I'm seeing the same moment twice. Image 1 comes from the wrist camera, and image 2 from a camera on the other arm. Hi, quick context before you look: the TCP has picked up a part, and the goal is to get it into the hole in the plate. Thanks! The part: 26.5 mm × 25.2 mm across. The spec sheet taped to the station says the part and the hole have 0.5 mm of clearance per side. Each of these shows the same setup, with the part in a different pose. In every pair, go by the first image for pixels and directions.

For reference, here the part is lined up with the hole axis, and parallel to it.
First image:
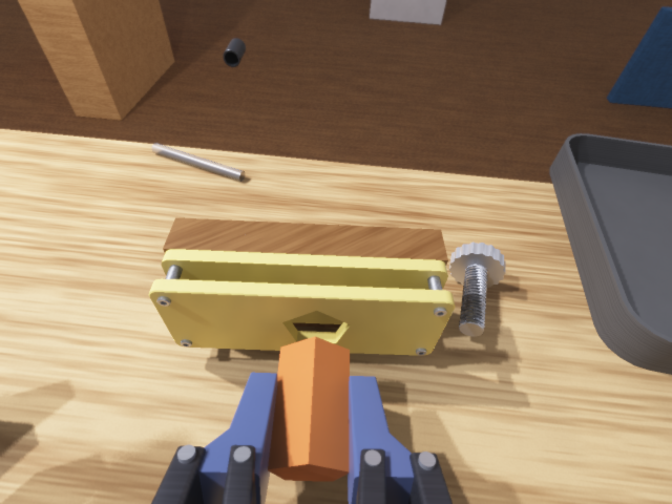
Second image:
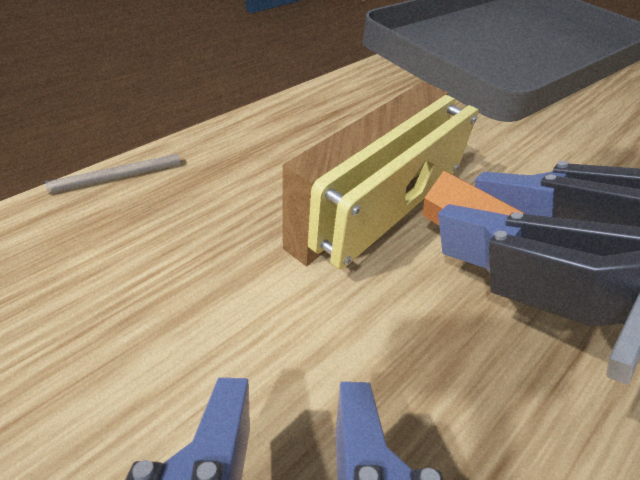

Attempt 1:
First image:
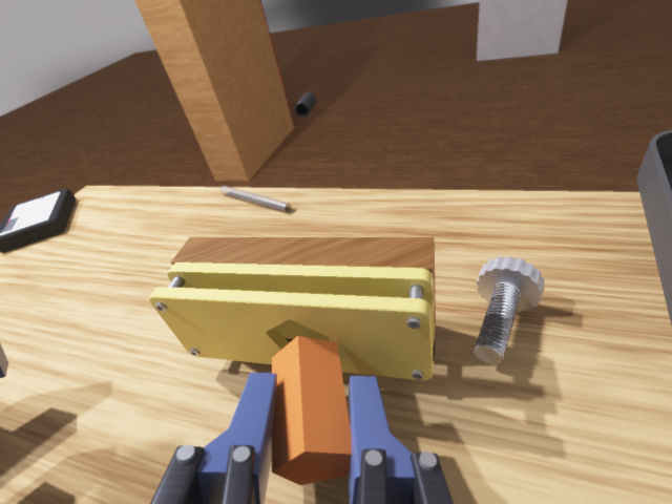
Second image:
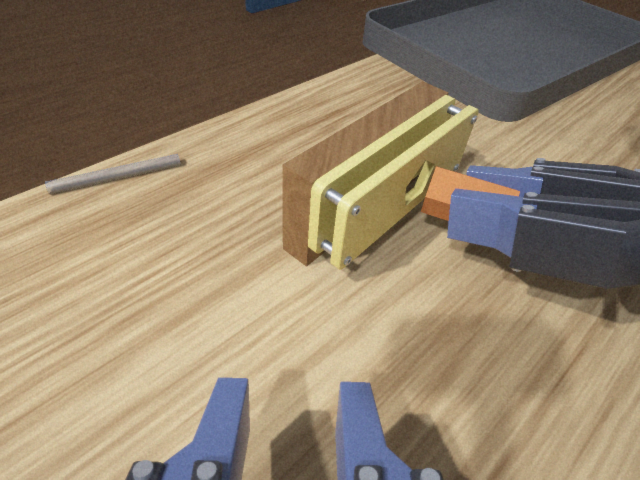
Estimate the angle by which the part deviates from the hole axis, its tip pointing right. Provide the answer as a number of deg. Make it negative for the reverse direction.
-18
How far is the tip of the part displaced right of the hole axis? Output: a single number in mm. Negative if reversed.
5.1
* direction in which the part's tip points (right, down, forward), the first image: [-0.12, -0.64, 0.76]

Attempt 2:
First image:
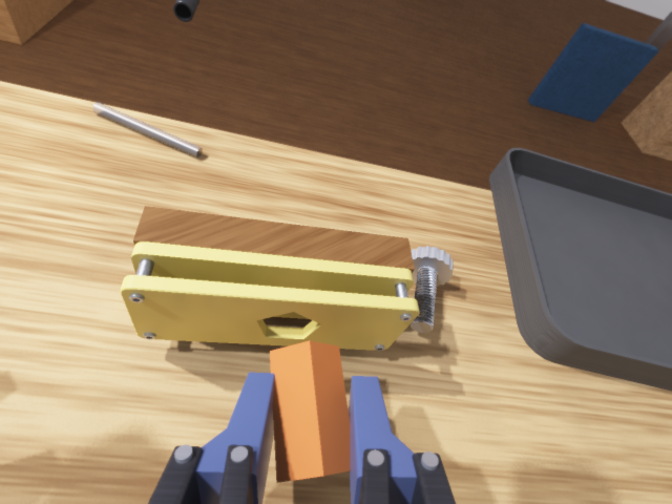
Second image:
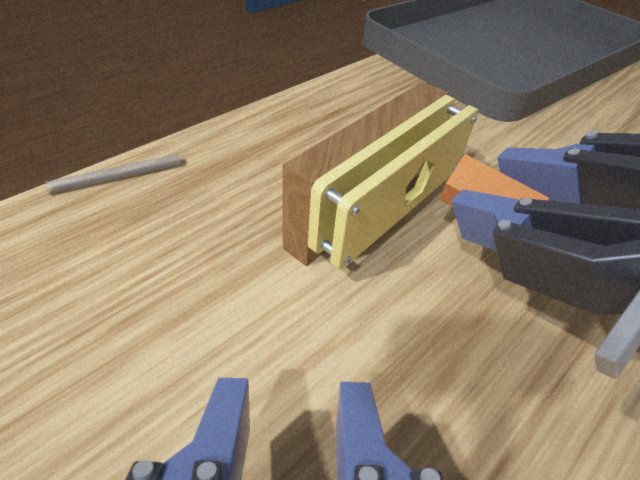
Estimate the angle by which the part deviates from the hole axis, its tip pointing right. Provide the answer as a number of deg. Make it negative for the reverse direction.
-6
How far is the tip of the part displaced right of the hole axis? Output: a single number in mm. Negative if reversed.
6.2
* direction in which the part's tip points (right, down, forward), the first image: [-0.14, -0.87, 0.48]
